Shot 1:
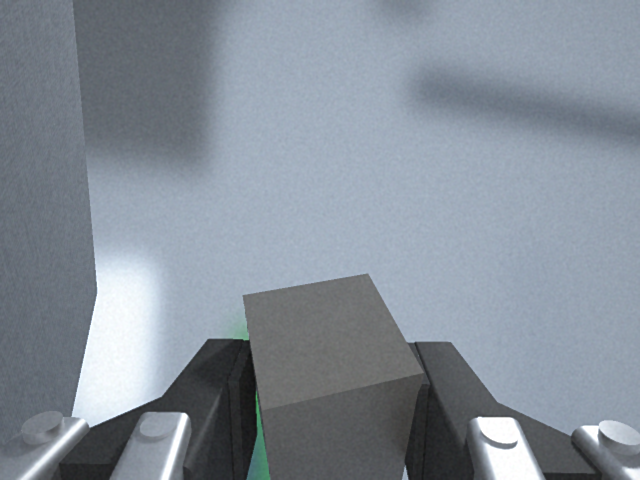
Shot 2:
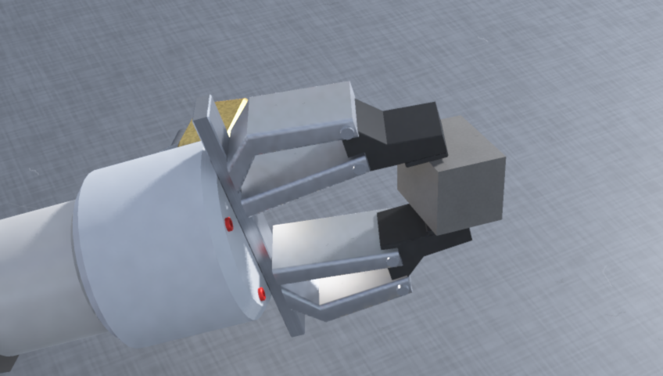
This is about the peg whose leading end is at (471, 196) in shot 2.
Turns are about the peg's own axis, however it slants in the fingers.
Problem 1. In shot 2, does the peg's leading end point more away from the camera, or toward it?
Toward
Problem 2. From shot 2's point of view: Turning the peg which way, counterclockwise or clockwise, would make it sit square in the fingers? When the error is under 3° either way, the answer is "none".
Counterclockwise
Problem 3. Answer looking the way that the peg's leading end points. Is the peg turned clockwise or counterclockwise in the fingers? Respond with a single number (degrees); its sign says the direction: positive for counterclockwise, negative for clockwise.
16.0
